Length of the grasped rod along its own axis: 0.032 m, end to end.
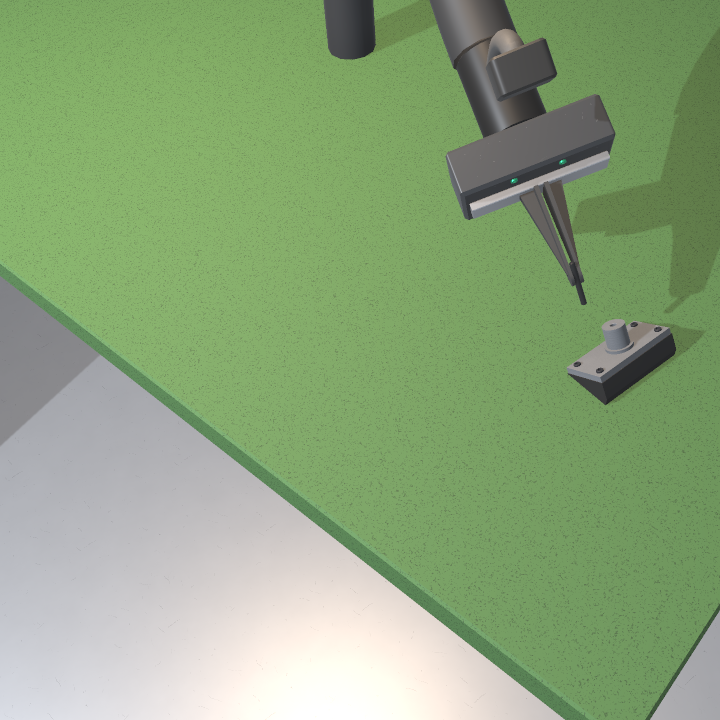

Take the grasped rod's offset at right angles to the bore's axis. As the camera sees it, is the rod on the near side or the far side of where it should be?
the near side
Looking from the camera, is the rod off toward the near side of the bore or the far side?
Near side
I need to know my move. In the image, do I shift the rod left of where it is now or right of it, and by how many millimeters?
Right of it, 14.5 mm
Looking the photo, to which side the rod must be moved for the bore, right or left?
Right
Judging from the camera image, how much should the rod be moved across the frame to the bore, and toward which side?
14.5 mm toward the right
